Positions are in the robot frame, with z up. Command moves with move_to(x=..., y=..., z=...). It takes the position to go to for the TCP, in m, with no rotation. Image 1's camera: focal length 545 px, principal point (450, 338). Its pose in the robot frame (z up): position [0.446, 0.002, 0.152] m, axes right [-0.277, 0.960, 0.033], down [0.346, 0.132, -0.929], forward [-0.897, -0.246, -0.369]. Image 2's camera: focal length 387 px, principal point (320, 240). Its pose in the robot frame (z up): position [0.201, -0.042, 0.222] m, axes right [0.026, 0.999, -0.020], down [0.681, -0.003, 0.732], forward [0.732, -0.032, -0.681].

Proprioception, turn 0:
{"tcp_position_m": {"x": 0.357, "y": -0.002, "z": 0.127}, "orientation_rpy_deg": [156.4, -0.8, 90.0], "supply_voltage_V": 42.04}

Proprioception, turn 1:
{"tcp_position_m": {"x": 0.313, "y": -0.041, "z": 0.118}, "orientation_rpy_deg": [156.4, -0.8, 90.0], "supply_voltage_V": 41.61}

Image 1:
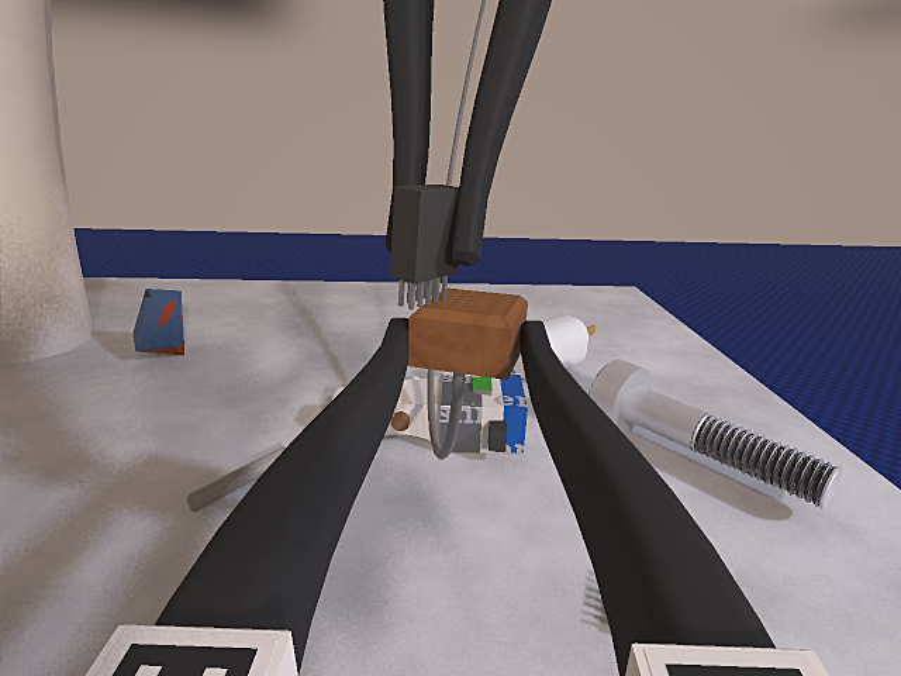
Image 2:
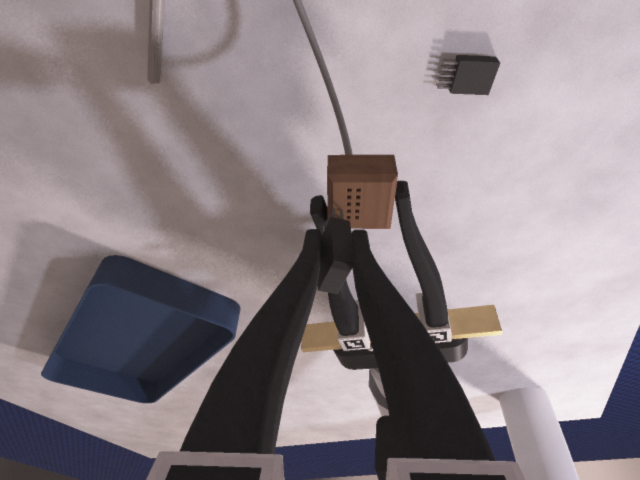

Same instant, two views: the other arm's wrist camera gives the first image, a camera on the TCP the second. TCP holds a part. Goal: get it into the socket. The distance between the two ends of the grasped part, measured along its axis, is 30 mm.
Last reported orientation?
[156.4, -0.8, 90.0]
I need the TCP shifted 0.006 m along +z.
move_to(x=0.313, y=-0.041, z=0.124)
